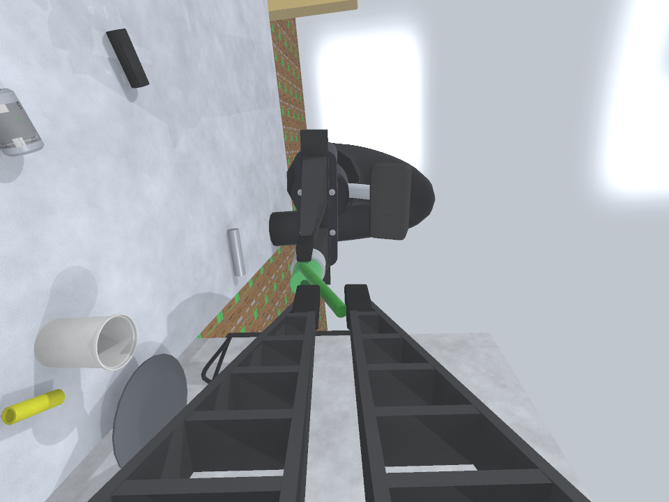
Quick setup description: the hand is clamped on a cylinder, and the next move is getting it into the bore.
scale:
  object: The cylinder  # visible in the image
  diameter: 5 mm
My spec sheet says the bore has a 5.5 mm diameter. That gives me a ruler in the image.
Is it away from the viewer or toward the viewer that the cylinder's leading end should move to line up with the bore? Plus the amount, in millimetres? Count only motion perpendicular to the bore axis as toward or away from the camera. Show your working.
Tip at [303, 267], bore at [305, 284]
Gap along the axis ≈ 1.5 mm
Pushed straight in, it lands at [303, 266]
Its miss has a component of 17.8 px toward the viewer
Scale that way ≈ 1.77 px/mm
Offset = 17.8 / 1.77 = 10.1 mm
Answer: 10.1 mm away
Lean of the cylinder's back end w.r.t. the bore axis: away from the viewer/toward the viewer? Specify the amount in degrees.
13° toward
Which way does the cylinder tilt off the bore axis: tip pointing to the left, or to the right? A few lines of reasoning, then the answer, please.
Tip at [303, 267]
50 mm back along its center line: [341, 310]
If it were straight, that would be at [289, 333]
The difference has a component of 45.9 px to the right
At about 2.83 px/mm, that's 45.9 / 2.83 = 16.2 mm
Its back end leans asin(16.2 / 50) = 19° that way, so its tip points to the left
Answer: left
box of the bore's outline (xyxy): [299, 279, 310, 289]
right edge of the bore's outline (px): [310, 285]
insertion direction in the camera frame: [0.00, -0.40, 0.91]
